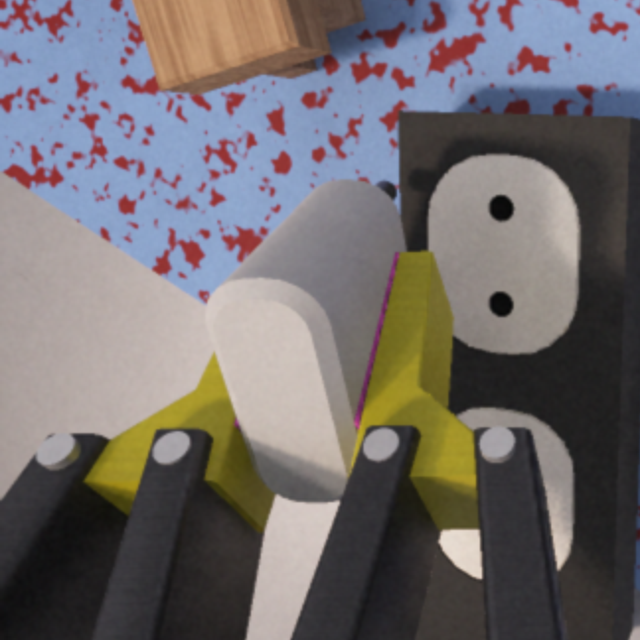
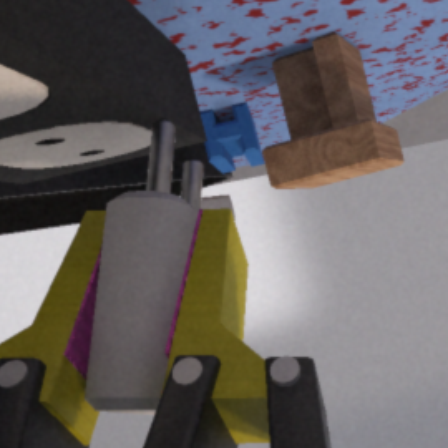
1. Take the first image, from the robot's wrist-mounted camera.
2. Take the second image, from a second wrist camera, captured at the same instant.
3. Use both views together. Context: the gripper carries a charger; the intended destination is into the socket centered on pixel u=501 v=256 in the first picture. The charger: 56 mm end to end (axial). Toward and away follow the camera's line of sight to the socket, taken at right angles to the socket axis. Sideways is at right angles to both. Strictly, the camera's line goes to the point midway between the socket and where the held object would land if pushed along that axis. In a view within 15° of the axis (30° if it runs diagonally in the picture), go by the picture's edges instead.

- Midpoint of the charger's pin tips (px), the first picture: (394, 235)
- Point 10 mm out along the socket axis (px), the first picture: (480, 263)
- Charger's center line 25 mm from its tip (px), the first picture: (355, 297)
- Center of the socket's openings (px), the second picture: (72, 147)
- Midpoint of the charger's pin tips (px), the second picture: (180, 144)
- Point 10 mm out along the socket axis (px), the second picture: (85, 194)
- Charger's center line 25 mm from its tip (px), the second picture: (170, 257)
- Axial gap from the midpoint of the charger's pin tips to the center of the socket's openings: 3.8 mm
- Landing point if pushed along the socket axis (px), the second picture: (175, 127)
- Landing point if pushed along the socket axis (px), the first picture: (404, 234)
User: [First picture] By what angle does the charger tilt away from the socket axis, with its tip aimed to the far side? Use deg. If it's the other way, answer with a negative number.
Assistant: 8
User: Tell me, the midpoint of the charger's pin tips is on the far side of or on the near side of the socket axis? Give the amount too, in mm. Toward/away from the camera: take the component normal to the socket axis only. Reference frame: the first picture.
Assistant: 18.9 mm to the far side
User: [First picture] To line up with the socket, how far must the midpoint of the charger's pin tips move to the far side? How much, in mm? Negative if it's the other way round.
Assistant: -18.9
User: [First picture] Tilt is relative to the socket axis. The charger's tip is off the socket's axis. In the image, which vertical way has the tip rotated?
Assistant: Up
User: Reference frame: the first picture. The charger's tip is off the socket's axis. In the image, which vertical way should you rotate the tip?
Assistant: Down
